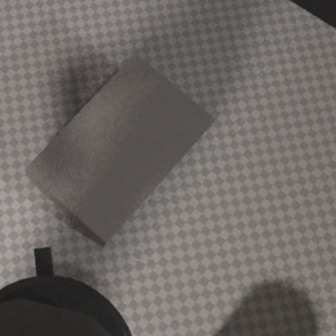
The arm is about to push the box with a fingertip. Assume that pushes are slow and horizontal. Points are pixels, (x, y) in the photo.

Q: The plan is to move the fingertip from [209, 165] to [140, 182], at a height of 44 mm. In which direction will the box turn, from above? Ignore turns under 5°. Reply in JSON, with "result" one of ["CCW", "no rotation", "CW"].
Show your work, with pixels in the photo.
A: In the photo, it goes mostly left.
The center of mass is at [118, 152]. Projected to the push's height, it's at [119, 148].
The push's line passes below the center of mass.
Pushing left, below the center of mass, turns it clockwise.
Answer: {"result": "CW"}
